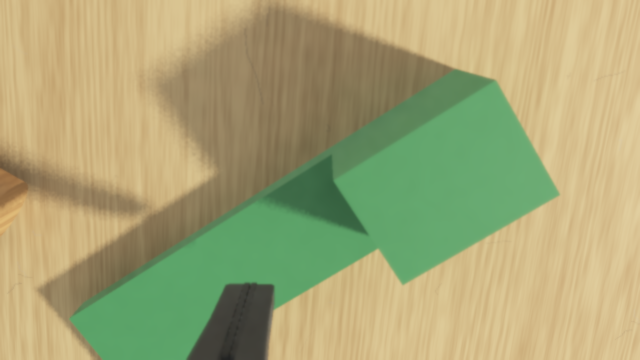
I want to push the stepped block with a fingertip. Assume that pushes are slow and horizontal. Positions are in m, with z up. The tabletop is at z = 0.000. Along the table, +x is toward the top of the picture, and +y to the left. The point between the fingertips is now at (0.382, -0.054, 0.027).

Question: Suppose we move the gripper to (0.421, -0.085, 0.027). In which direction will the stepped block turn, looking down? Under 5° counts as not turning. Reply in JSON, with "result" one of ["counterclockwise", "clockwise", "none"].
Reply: {"result": "clockwise"}
